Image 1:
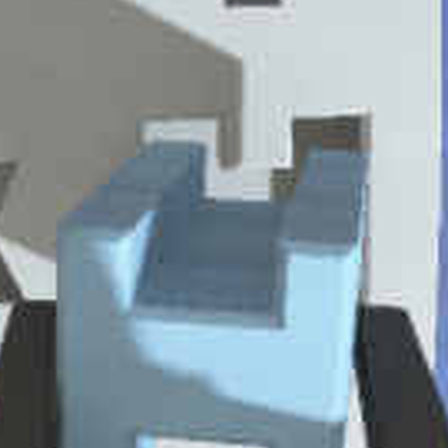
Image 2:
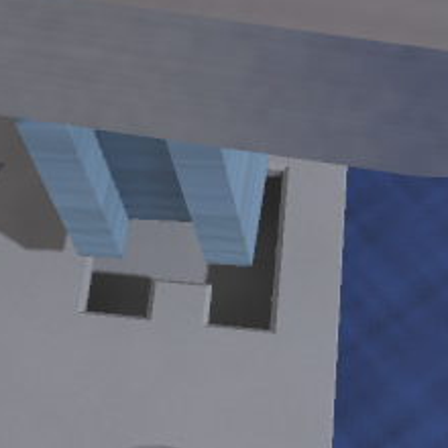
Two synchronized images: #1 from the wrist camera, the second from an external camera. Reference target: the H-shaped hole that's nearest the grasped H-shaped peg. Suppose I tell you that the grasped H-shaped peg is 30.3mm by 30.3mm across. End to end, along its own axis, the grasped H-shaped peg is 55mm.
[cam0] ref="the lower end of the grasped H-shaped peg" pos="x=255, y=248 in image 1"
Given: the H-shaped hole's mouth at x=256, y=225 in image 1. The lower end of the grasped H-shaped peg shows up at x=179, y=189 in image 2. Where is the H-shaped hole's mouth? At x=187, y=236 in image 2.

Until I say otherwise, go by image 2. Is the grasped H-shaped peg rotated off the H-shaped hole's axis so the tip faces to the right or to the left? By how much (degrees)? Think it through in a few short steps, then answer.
Tip at x=179, y=189
10 mm back along its center line: x=169, y=157
If it were straight, that would be at x=180, y=159
The difference has a component of 11.0 px to the left
At about 5.9 px/mm, that's 11.0 / 5.9 = 1.9 mm
Its rear end leans asin(1.9 / 10) = 11° that way, so its tip points to the right
So: Right, 11°
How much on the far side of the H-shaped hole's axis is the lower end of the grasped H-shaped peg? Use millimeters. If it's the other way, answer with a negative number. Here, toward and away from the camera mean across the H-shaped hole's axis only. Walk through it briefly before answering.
Image 2: tip at x=179, y=189, H-shaped hole at x=187, y=236
Image 1: tip at x=255, y=248, H-shaped hole at x=256, y=225
Let g be the gap along the axis, d the offset away from image 2's camera, and s the offset to the right in image 2
s ≈ -1.5 mm
In image 2 it looks 8.2 mm out along the axis: 0.47 g + 0.88 d + 0.01 s = 8.2
In image 1 it looks 3.0 mm out along the axis: 0.27 g - 0.94 d + 0.21 s = 3.0
Solving: g = 15.7 mm, d = 1.0 mm
So: 1.0
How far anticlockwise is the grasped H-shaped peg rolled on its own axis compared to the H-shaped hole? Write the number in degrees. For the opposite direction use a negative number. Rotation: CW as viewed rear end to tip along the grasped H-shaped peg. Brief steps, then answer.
Across its tip, its midline runs from x=104, y=185 to x=257, y=193
Matched to the H-shaped hole, that would run from x=103, y=189 to x=258, y=189
So it's rolled about 3° clockwise
So: -3
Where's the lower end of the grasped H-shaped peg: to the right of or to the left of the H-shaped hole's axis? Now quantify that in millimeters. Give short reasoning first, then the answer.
Tip at x=179, y=189, H-shaped hole at x=187, y=236
Gap along the axis ≈ 15.5 mm
Pushed straight in, it lands at x=179, y=231
Its miss has a component of 8.0 px to the left
Scale that way ≈ 5.38 px/mm
Offset = 8.0 / 5.38 = 1.5 mm
So: Left, 1.5 mm
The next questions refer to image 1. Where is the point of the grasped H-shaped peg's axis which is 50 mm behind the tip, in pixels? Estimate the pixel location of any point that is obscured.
x=204, y=365
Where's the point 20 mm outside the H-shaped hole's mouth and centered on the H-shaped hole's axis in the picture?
x=269, y=262
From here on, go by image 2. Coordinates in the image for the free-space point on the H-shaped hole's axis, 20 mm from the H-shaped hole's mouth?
x=188, y=181
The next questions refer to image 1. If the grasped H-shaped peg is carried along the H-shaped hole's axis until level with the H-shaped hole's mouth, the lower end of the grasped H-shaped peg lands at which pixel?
x=246, y=220
